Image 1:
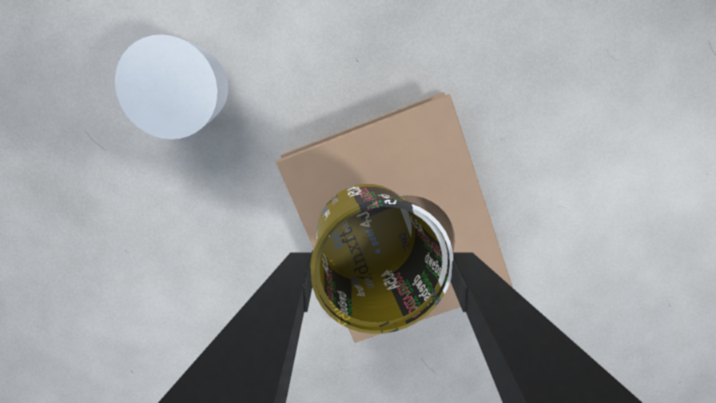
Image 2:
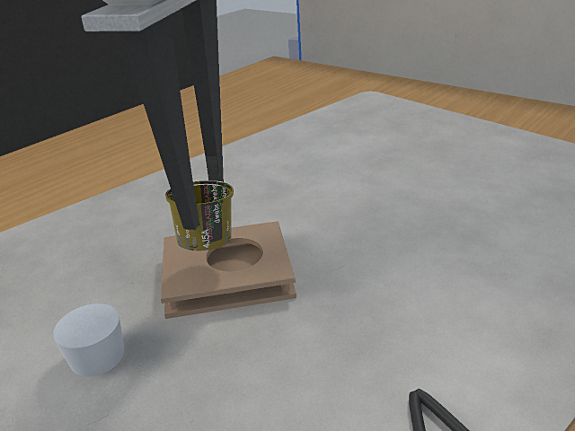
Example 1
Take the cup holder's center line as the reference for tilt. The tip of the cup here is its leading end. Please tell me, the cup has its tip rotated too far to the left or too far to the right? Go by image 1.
Too far to the left.
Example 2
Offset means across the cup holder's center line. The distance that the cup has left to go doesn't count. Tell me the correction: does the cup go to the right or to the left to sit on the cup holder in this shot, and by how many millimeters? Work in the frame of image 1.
To the right, 13.6 millimeters
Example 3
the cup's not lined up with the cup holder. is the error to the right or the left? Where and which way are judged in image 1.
to the left
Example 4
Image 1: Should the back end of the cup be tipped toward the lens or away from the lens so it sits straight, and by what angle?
Toward the lens, 2°
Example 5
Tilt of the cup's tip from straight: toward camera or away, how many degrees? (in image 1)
Toward, 2°
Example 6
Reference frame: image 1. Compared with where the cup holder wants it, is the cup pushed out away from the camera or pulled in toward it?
Pulled in
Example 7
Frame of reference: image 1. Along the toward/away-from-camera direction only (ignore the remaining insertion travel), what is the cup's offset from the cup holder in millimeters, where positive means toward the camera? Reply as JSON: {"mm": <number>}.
{"mm": 14.6}
